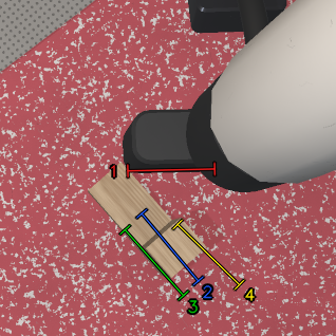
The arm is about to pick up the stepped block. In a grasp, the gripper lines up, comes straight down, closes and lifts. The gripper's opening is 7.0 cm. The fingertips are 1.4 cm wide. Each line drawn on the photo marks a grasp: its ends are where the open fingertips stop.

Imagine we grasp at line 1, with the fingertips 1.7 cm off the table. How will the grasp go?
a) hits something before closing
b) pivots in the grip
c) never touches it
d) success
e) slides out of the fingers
c
